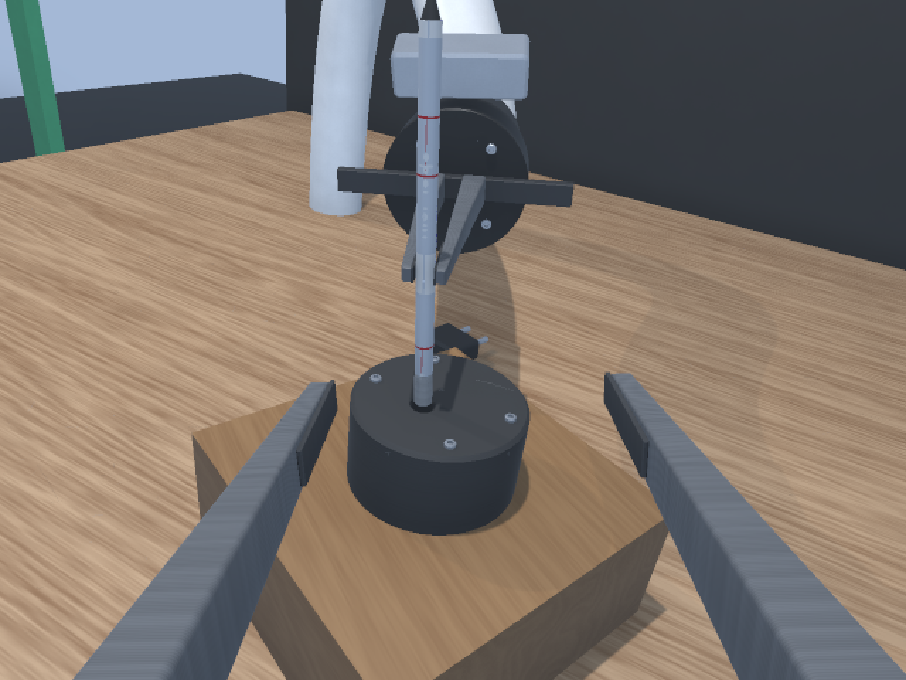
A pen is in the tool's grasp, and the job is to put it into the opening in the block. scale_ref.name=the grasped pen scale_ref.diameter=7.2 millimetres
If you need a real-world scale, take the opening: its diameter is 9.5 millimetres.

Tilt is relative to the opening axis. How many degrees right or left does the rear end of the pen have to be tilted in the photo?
4.5° right.
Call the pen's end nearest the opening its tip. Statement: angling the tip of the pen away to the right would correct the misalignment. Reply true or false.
false
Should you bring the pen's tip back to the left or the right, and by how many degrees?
The left, 4.5°
